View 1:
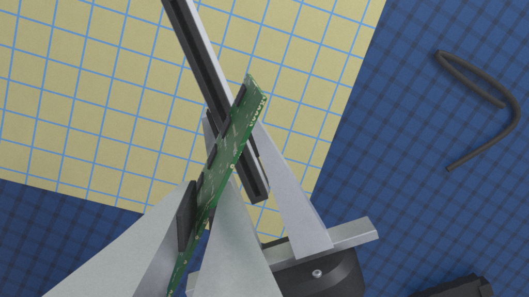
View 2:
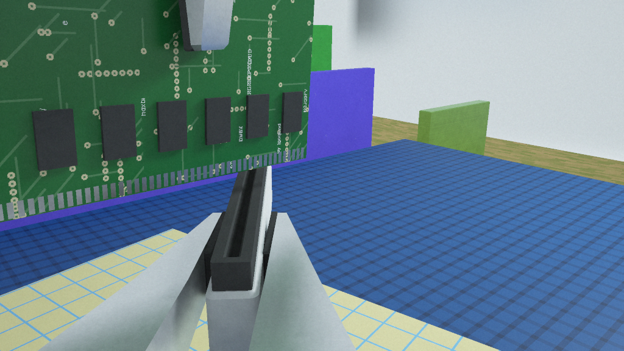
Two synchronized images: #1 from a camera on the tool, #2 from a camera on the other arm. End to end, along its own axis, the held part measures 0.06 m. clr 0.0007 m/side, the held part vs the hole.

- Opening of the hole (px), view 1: [218, 106]
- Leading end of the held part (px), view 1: [203, 170]
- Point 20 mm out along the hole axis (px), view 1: [217, 116]
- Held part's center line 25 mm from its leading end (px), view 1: [202, 191]
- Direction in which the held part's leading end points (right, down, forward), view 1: [-0.12, -0.29, 0.95]
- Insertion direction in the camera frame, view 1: [-0.07, -0.31, 0.95]
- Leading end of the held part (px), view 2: [176, 184]
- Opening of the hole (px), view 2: [247, 186]
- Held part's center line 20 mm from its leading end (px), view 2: [174, 110]
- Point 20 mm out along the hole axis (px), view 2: [245, 124]
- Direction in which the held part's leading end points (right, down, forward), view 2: [-0.05, 0.96, 0.29]
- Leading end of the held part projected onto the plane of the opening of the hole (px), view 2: [178, 214]
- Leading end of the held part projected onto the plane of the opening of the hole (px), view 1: [205, 163]
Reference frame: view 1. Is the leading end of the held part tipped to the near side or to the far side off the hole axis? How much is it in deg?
Far side, 2°
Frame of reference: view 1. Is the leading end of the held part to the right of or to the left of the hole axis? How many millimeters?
Left, 1.4 mm
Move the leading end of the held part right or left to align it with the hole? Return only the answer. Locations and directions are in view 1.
Right
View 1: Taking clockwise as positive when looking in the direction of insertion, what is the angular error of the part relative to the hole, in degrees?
47°
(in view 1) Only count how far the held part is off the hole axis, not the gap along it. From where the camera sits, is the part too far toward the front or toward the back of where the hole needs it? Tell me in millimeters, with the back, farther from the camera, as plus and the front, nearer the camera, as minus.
+28.7 mm
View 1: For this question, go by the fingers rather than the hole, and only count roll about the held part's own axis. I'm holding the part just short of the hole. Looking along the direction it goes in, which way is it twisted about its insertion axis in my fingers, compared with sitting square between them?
Clockwise
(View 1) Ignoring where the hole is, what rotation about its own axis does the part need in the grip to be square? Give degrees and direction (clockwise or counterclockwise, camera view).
26° counterclockwise
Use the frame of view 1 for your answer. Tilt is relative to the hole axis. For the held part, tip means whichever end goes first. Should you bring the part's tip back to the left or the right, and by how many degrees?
The right, 3°
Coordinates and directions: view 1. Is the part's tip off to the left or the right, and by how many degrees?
The left, 3°
